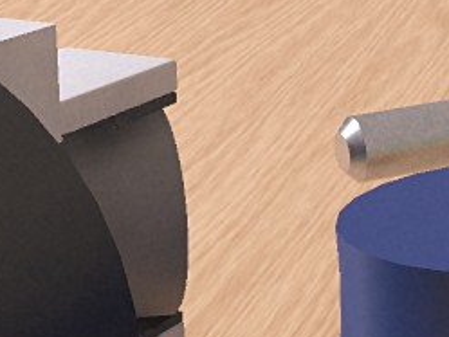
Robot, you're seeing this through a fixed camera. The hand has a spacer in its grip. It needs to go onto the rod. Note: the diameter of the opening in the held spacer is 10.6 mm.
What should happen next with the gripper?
Tilt the spacer's tail end 6 degrees toward the bottom of the picture and 3 degrees toward the viewer, pivoting on its leading end. Shift the spacer 3.3 mm toward the top of the picture and 2.0 mm away from the viewer. Then slide it straight on.
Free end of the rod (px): (341, 152)
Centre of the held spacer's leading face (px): (163, 207)
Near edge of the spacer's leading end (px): (186, 203)
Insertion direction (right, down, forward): [0.90, -0.23, 0.38]
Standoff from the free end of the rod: 28.8 mm
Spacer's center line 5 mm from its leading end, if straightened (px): (129, 213)
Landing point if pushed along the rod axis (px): (350, 173)
